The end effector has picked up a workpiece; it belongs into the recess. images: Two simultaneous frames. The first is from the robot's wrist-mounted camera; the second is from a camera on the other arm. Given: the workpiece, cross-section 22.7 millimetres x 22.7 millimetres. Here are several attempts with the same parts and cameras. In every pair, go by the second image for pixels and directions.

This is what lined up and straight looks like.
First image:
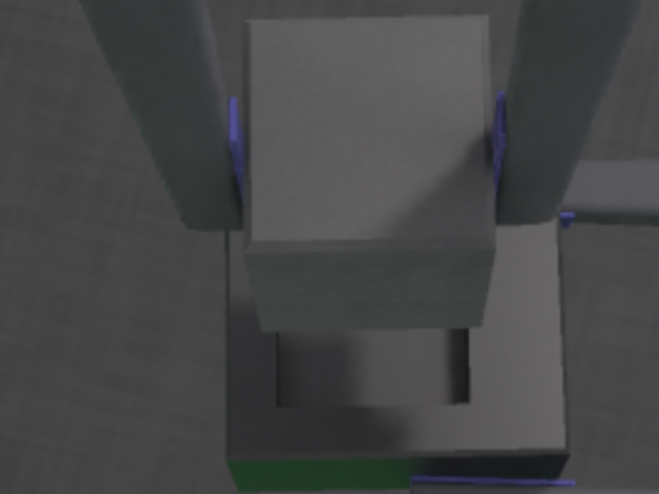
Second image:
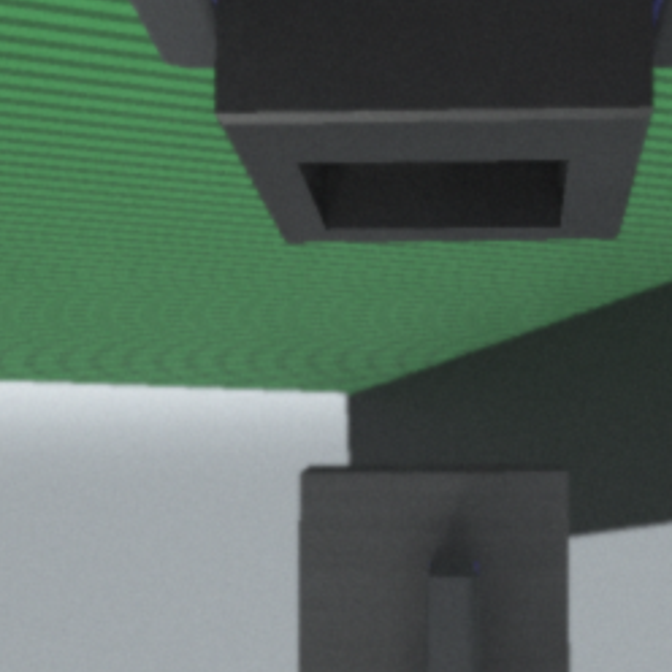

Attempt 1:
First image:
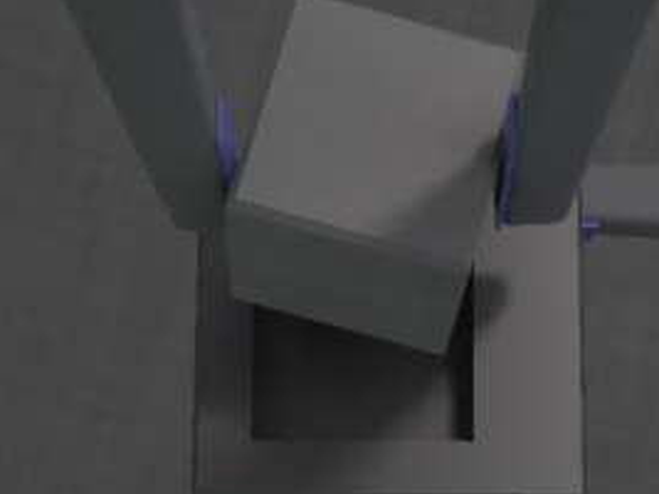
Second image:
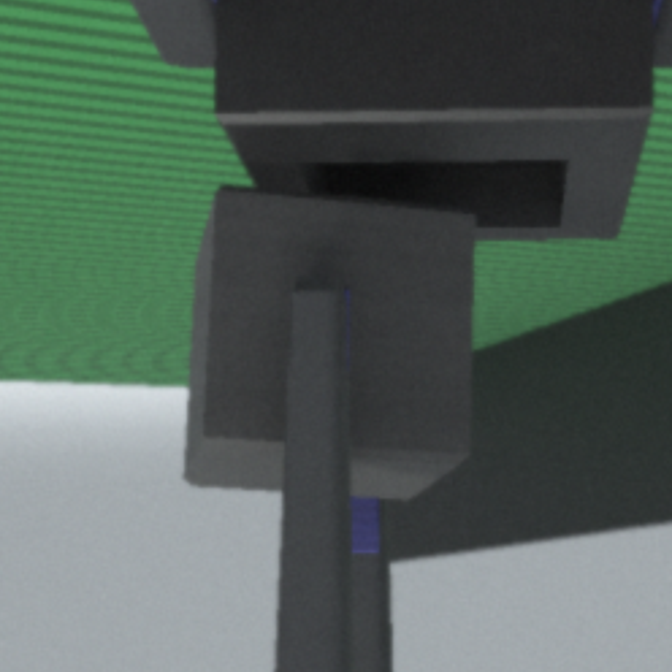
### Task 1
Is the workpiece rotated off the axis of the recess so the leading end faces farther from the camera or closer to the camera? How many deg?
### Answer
3.7° farther
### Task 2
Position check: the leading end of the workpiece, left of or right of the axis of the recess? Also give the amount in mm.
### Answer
10 mm left
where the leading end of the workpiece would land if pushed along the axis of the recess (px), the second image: [328, 198]

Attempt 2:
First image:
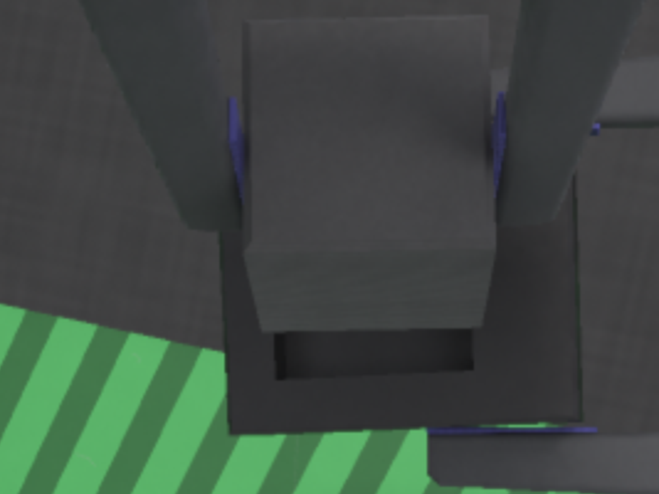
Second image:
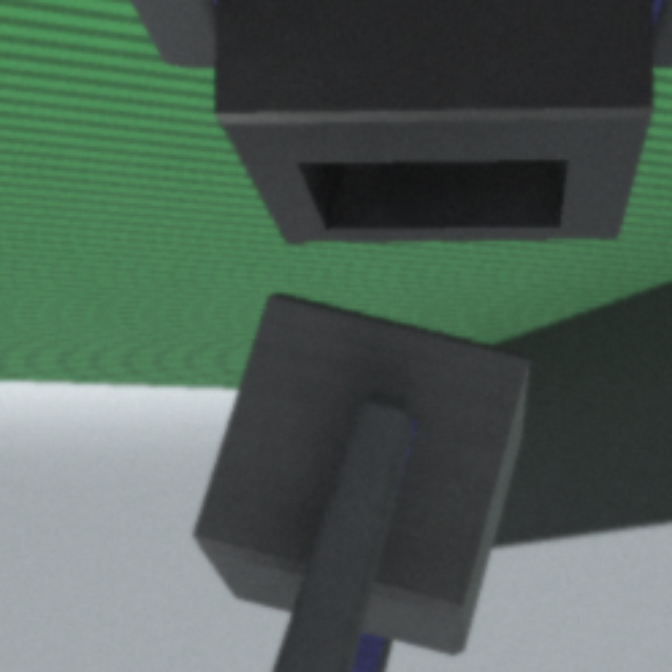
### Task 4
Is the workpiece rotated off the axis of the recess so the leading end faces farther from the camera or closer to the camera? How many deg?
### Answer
8.9° farther
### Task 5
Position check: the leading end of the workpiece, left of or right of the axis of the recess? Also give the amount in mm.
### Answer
3 mm left
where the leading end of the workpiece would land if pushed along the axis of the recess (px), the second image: [405, 189]
